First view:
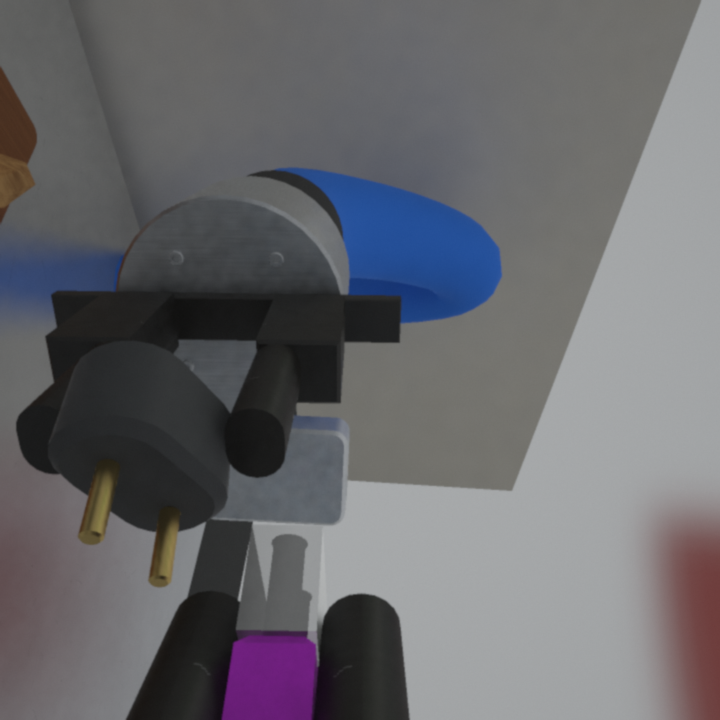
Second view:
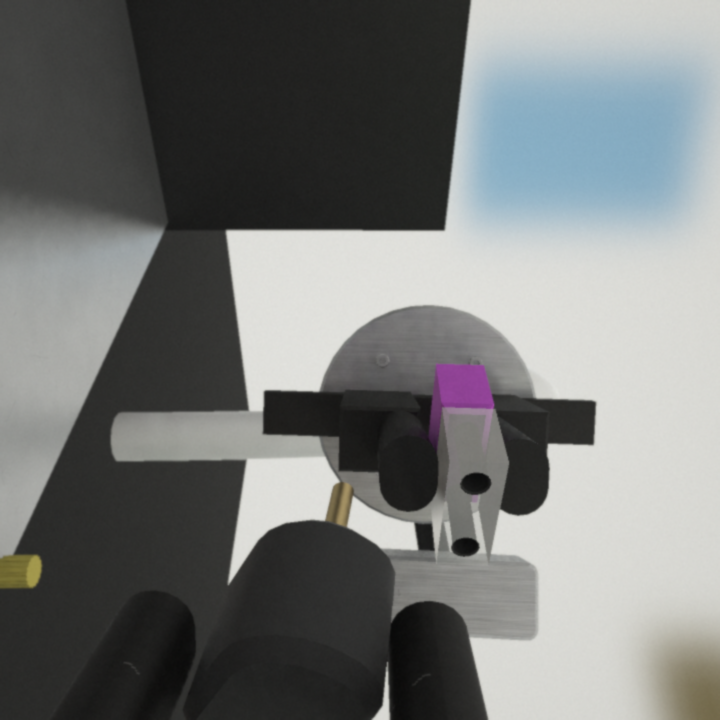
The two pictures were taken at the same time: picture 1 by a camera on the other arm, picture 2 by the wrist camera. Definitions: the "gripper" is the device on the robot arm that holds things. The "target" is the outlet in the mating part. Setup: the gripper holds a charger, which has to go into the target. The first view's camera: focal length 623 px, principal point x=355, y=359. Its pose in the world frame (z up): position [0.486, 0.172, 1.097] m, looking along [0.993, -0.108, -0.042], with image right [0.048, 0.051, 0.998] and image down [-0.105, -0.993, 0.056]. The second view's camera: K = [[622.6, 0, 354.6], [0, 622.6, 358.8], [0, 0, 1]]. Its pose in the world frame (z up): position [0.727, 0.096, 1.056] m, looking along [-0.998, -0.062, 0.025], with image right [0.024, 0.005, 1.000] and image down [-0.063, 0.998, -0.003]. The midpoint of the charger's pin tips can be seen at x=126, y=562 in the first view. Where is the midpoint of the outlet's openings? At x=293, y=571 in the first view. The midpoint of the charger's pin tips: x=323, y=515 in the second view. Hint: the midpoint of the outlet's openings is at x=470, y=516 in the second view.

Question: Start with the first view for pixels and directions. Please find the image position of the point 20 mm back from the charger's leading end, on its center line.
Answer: x=143, y=474
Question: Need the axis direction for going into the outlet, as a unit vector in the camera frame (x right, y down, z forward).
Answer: [-0.01, 0.68, -0.73]
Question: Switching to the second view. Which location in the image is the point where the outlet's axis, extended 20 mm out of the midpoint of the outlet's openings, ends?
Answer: x=483, y=599
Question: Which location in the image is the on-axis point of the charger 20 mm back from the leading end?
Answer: x=304, y=597
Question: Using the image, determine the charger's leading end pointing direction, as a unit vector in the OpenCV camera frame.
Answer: [0.14, -0.54, 0.83]
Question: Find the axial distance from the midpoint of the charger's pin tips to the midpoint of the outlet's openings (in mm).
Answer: 1.4
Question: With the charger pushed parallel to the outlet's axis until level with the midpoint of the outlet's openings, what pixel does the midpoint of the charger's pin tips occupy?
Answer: x=324, y=510
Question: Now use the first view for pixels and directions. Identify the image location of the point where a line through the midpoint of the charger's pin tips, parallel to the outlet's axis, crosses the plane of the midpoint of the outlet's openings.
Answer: x=124, y=569
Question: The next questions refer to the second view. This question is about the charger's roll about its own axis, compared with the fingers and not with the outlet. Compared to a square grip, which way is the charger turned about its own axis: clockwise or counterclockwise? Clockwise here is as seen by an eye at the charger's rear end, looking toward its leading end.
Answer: Clockwise
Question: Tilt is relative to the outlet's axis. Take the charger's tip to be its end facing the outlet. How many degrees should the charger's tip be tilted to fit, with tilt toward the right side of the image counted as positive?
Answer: -6°
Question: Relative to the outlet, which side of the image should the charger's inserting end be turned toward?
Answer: Left
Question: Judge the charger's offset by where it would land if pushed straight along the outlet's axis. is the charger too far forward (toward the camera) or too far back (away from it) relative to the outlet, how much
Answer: too far forward, 2.7 mm
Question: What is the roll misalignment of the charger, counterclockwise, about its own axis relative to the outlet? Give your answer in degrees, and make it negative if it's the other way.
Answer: -26
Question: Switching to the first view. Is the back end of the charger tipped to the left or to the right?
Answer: left
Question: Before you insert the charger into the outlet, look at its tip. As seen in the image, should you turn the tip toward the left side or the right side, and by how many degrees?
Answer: The left side, 6 degrees
